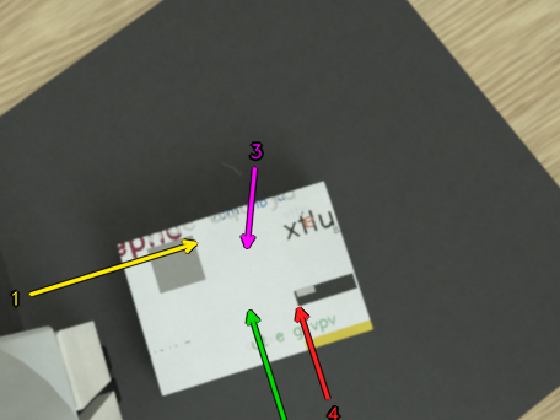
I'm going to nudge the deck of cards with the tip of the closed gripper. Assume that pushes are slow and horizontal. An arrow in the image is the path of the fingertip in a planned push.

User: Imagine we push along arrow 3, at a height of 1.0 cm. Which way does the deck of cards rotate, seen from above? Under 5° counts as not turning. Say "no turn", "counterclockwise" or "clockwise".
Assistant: no turn
